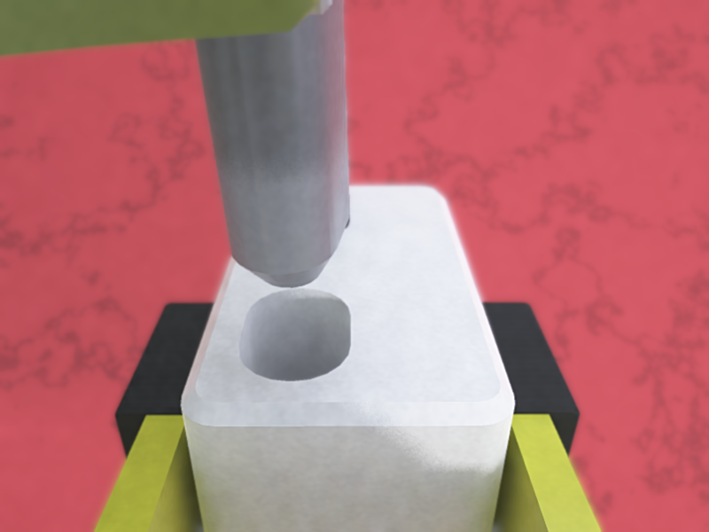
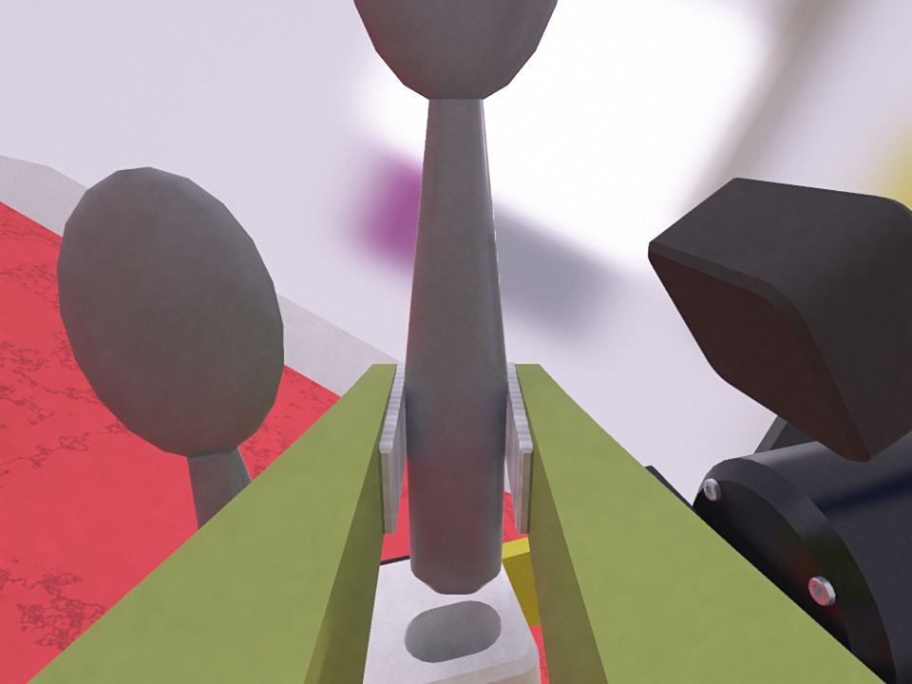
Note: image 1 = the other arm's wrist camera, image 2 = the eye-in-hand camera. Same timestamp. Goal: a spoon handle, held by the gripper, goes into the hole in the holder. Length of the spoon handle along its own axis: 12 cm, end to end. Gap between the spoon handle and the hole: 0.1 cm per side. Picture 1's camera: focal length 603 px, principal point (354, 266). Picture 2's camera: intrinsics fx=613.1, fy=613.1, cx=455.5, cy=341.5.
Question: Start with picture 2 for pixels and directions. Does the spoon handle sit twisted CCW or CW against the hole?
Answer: It sits twisted 12° CW.

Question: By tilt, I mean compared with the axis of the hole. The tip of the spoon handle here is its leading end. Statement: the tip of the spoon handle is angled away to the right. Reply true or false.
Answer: false

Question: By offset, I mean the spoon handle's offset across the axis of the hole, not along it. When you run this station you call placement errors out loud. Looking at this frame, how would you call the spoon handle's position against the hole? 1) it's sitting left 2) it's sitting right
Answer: 2

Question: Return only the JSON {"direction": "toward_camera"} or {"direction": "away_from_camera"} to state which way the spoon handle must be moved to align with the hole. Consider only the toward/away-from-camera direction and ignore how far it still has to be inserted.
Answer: {"direction": "toward_camera"}
